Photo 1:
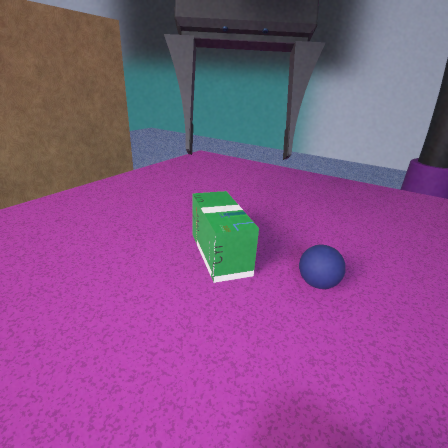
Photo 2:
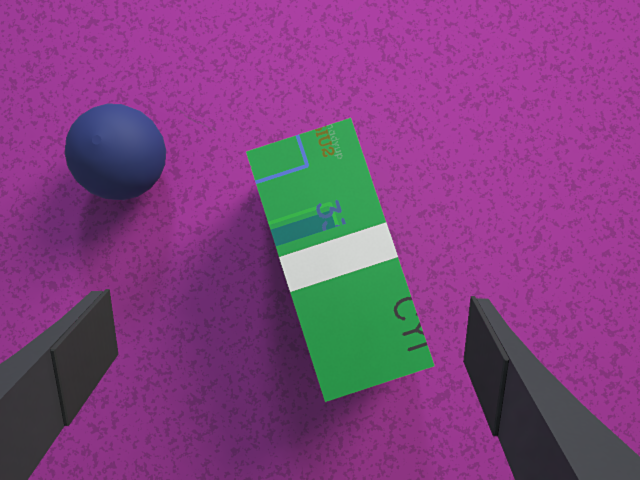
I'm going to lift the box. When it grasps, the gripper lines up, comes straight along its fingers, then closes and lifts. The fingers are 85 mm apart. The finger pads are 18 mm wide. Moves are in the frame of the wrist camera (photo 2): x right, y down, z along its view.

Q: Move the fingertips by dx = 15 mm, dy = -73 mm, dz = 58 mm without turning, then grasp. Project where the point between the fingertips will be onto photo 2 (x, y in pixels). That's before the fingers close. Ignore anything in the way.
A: (343, 88)

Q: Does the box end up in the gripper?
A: No

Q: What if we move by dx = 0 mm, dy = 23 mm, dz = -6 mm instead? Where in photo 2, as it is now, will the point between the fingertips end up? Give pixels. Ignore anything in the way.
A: (287, 428)

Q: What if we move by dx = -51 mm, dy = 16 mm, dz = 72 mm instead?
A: (164, 338)

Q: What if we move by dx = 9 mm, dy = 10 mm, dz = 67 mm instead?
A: (324, 323)

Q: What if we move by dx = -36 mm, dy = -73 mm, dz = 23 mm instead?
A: (167, 57)

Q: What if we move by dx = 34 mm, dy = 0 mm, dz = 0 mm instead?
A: (428, 325)

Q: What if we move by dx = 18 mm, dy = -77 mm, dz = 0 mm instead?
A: (362, 6)

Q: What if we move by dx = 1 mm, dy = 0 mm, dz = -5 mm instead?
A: (290, 328)
